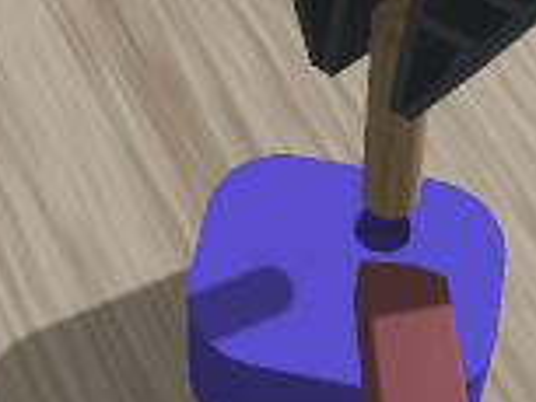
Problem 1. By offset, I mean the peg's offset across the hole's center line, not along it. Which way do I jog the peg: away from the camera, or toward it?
away

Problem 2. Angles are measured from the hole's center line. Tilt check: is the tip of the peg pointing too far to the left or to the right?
right

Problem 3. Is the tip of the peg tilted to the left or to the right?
The tip is tilted to the right.

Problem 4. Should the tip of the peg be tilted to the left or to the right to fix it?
The tip should be tilted to the left.
